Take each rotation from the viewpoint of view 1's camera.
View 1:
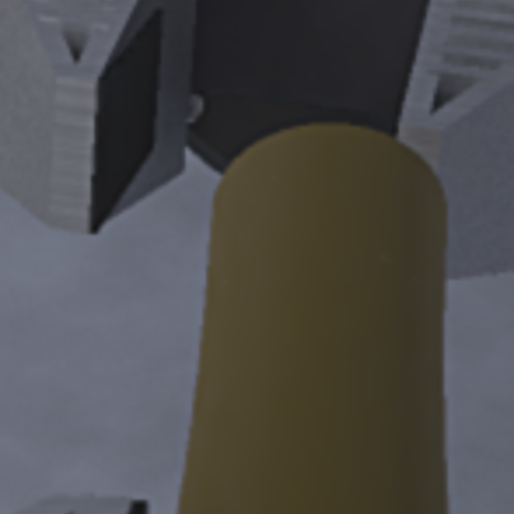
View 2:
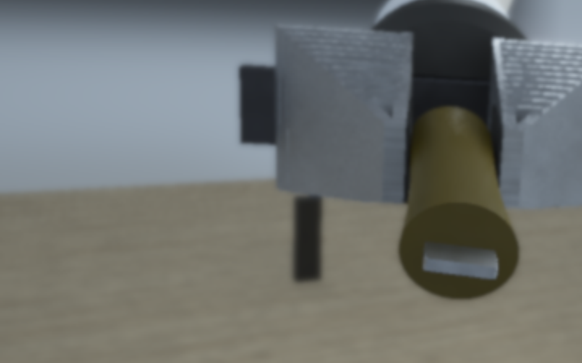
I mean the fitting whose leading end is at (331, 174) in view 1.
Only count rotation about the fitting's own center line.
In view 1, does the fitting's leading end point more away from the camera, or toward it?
Away
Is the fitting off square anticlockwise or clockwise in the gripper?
Anticlockwise
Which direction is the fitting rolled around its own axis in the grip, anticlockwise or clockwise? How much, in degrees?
6° anticlockwise
